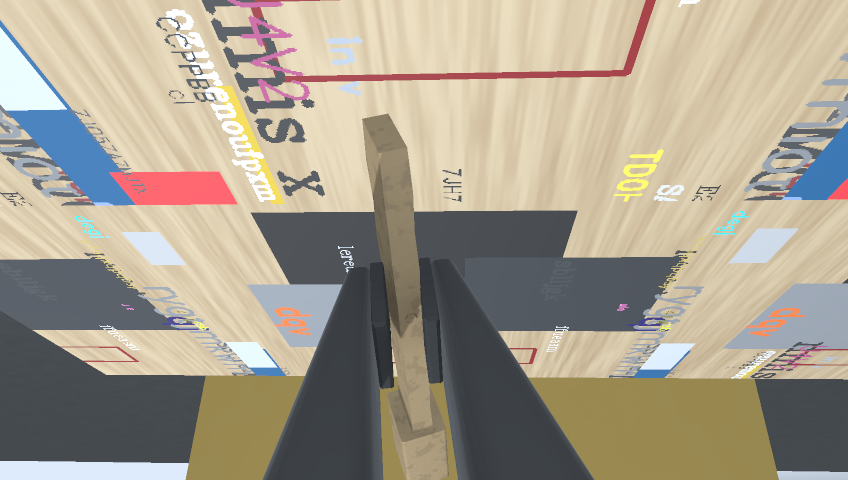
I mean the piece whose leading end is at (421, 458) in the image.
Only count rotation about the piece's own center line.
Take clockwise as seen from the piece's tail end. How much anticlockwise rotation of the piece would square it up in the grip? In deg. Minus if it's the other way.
-12
